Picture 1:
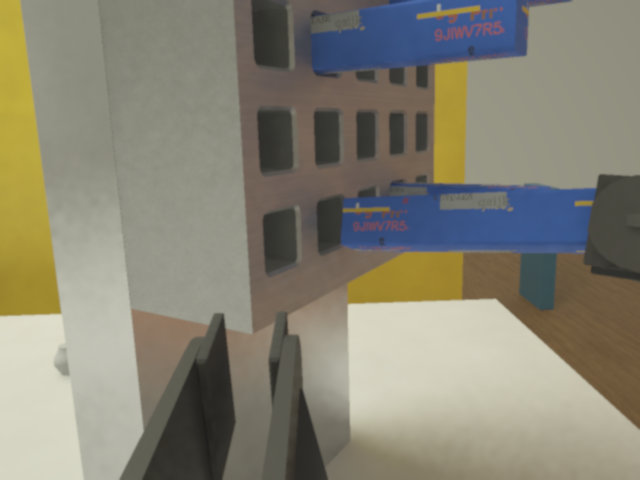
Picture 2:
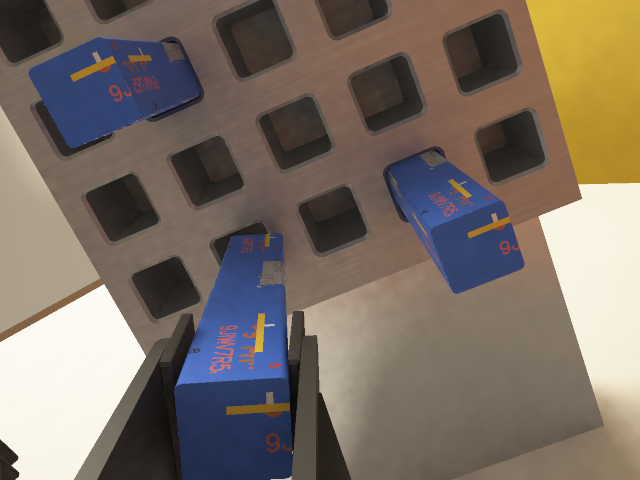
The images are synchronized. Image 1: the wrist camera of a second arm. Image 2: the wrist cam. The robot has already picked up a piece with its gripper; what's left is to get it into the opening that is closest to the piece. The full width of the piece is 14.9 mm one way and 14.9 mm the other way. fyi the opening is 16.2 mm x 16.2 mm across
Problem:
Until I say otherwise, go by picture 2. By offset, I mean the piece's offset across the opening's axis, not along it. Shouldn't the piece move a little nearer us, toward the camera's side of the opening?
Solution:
No
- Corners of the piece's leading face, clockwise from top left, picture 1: (343, 197), (362, 208), (359, 252), (340, 244)
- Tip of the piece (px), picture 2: (258, 260)

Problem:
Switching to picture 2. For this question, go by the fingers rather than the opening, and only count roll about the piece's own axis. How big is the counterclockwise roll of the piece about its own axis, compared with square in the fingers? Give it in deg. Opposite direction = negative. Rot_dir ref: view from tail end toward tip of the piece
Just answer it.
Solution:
0.4

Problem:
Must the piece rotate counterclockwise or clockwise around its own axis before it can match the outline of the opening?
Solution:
Counterclockwise
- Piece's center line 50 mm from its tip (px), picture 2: (249, 323)
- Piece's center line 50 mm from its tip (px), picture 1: (516, 222)
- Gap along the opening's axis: 5 mm
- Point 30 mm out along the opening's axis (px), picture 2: (236, 297)

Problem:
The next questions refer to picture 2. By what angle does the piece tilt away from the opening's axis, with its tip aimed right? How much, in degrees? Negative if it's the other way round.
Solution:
-1.1

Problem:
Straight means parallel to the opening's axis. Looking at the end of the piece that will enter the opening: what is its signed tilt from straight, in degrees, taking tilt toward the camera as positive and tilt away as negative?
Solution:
-5.8°

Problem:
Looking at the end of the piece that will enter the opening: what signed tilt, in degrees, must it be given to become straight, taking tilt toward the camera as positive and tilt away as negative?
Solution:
5.8°
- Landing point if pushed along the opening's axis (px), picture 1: (337, 224)
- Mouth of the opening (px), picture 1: (331, 224)
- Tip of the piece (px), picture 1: (351, 225)

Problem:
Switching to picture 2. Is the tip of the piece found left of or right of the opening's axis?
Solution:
Right

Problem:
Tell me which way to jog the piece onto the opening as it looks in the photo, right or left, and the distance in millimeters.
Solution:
Left, 3 millimeters
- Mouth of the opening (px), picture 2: (247, 256)
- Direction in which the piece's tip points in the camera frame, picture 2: [-0.07, -0.21, 0.97]
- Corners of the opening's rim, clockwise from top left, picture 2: (211, 242), (261, 221), (284, 269), (234, 289)
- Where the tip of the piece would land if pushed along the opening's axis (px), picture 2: (259, 253)

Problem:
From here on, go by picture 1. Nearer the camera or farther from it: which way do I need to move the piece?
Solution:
Nearer the camera.
